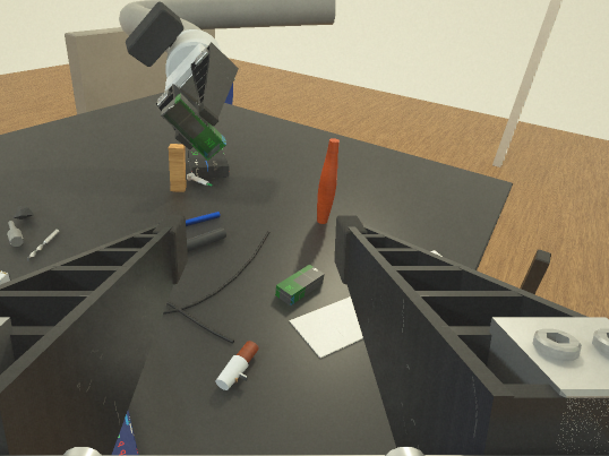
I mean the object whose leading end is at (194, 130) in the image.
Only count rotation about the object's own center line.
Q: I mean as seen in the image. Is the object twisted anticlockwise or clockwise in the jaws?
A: Clockwise
